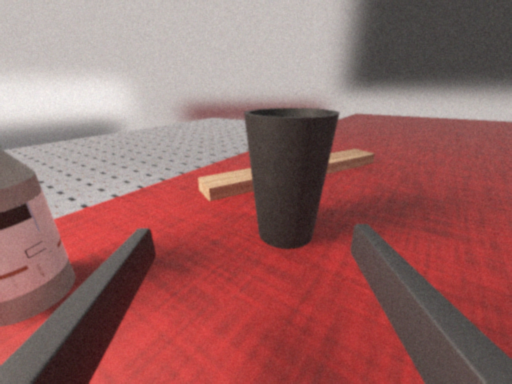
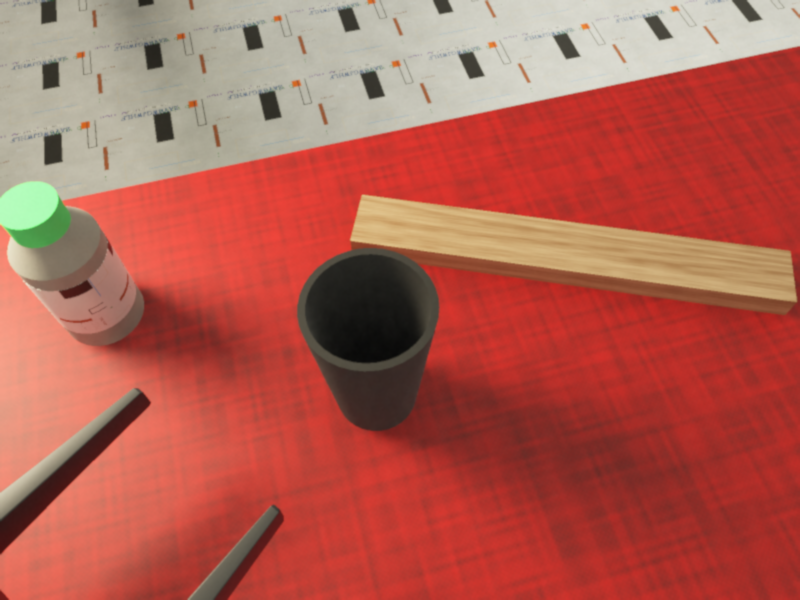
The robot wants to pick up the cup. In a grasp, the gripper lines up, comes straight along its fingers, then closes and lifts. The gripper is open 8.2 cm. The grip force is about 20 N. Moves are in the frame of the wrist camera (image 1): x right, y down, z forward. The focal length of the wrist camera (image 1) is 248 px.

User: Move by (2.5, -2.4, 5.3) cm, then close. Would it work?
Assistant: No.

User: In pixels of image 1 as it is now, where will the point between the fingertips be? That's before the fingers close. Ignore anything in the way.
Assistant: (294, 184)

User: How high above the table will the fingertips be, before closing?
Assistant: 5.2 cm

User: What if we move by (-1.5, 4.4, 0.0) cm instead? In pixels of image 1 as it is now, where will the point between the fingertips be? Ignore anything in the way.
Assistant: (217, 347)

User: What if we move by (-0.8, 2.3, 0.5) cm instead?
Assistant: (234, 291)

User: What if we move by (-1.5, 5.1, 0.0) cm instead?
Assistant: (217, 364)

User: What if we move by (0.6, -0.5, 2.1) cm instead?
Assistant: (266, 222)

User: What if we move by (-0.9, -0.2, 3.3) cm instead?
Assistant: (238, 224)

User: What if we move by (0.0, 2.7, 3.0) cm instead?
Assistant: (254, 278)

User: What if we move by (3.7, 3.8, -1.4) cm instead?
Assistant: (356, 353)
